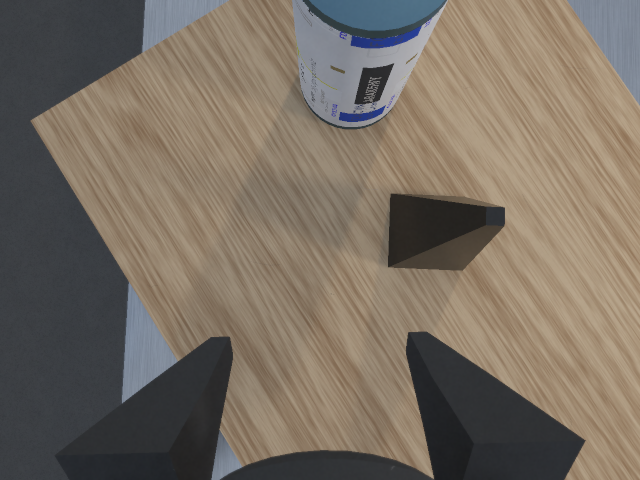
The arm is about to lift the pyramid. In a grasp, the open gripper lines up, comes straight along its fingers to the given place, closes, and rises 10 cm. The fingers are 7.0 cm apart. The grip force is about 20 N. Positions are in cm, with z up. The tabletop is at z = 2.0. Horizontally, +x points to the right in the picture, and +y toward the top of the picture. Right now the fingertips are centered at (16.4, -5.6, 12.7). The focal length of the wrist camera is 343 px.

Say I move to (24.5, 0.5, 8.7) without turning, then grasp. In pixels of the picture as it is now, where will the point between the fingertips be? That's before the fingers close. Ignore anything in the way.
(470, 206)

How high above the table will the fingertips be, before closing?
6.7 cm

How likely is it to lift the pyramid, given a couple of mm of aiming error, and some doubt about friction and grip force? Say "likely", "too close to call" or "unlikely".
likely

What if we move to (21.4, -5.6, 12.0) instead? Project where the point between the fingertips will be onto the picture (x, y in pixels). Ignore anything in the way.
(435, 339)

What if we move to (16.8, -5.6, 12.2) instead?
(327, 340)

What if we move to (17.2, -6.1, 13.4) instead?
(338, 362)

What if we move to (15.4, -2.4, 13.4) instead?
(291, 263)

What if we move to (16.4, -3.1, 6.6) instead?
(318, 272)

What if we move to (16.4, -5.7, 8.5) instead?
(318, 324)

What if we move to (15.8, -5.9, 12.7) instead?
(302, 351)

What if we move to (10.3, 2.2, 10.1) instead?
(193, 168)
